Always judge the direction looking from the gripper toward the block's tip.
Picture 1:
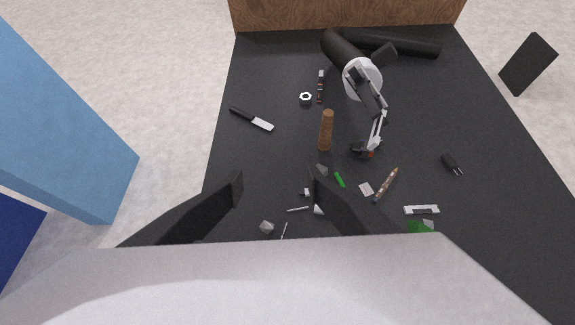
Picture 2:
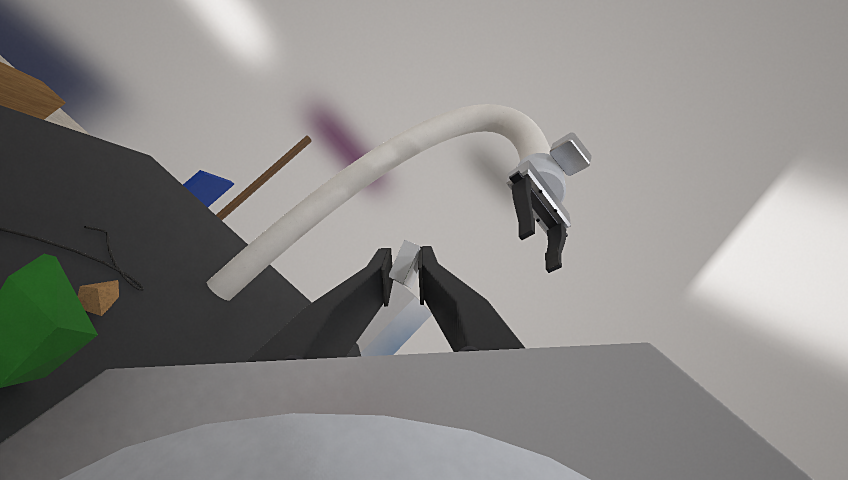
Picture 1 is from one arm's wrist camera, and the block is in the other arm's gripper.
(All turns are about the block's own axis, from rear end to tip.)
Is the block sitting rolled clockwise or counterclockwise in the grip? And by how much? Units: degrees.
Clockwise, 26.2°
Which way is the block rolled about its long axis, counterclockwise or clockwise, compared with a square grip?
Clockwise
